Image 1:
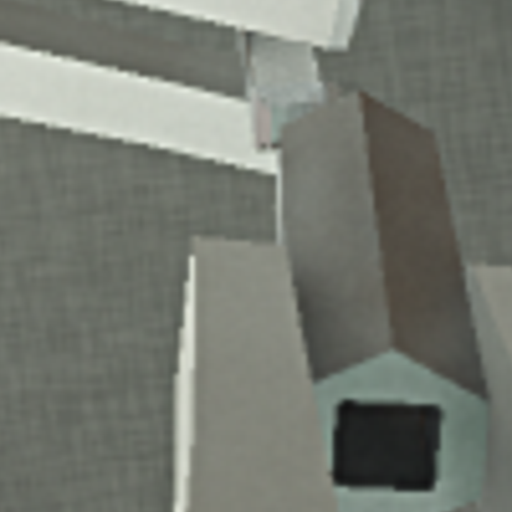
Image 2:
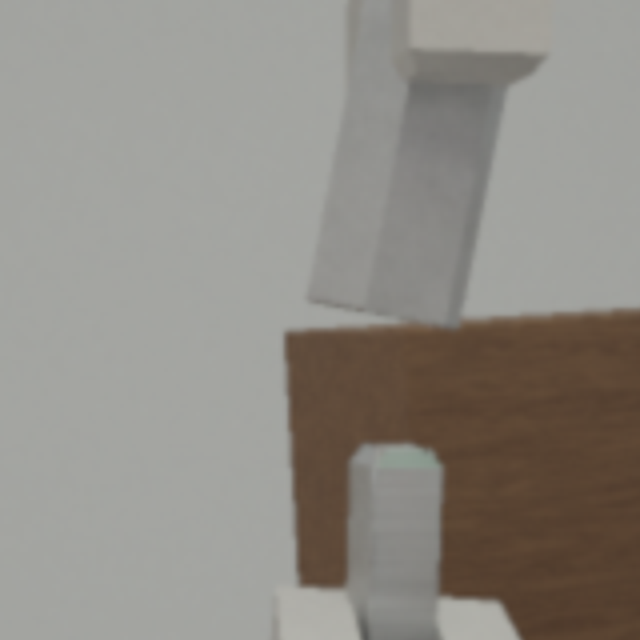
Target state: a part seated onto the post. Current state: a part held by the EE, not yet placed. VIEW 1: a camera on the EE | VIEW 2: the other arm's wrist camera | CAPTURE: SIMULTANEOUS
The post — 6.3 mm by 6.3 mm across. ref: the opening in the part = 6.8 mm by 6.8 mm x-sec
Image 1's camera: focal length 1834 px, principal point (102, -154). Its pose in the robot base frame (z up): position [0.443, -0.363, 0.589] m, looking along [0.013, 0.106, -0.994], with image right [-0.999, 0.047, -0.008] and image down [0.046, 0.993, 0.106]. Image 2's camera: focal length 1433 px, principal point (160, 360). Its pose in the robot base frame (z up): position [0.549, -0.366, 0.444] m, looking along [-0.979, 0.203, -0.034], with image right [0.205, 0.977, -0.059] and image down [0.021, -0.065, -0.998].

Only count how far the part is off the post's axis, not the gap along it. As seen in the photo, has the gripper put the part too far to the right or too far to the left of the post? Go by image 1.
It has put it too far to the right.
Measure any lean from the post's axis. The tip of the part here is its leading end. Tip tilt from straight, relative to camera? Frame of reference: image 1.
8° toward the camera.
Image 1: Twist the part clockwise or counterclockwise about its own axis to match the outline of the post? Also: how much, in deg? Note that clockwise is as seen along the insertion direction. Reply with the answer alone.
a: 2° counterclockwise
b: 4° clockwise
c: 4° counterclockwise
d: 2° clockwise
c
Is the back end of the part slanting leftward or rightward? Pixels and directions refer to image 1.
It slants leftward.
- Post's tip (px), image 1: (290, 122)
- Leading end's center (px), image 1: (353, 167)
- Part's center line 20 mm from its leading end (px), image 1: (370, 307)
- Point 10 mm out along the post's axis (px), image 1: (299, 163)
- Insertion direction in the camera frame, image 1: [0.03, -0.19, 0.98]
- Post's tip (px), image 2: (396, 447)
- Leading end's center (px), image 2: (382, 316)
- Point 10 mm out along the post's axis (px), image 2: (400, 333)
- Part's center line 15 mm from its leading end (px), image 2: (415, 152)
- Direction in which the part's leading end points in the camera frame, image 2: [-0.19, 0.98, 0.06]
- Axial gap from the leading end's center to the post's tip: 11.5 mm
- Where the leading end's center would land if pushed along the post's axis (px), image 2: (378, 442)
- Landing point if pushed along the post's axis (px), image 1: (339, 120)
